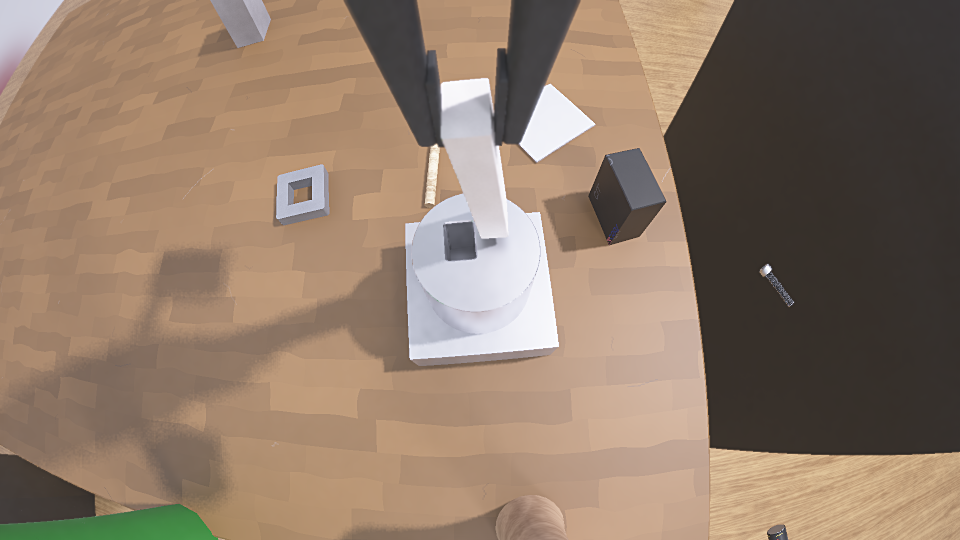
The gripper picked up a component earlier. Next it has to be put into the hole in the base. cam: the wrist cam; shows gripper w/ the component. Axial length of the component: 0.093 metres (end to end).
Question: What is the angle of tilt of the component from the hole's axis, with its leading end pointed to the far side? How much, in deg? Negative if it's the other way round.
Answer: 8
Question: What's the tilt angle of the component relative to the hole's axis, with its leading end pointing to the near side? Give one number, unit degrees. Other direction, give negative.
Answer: -8
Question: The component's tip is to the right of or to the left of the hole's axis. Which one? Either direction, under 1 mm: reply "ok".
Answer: Right
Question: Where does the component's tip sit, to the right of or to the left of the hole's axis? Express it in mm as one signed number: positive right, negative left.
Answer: 16.1
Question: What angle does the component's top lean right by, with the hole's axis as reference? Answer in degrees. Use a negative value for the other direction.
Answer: -6
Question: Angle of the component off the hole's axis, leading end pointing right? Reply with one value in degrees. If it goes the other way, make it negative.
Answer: 6
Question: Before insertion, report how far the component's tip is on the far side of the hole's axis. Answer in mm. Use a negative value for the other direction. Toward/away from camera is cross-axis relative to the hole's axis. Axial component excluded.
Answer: 6.0
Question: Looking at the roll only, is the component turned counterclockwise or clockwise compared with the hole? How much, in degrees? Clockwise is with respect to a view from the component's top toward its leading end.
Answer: 3° clockwise
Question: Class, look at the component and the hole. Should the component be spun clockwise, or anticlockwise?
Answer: anticlockwise
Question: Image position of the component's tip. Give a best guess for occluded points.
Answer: (493, 219)
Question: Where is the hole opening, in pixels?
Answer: (460, 240)
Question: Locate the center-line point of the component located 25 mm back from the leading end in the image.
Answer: (489, 199)
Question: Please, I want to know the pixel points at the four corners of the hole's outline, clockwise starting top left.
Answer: (444, 223), (473, 220), (476, 258), (446, 260)
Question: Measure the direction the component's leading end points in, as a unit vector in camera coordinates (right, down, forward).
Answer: [0.11, 0.20, 0.97]
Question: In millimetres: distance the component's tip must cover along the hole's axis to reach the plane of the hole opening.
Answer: 8.0 mm
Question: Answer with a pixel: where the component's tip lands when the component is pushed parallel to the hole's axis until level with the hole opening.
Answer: (493, 226)
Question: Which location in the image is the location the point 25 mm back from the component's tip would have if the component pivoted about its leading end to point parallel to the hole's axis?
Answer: (494, 192)
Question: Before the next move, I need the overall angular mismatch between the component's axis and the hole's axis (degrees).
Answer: 9
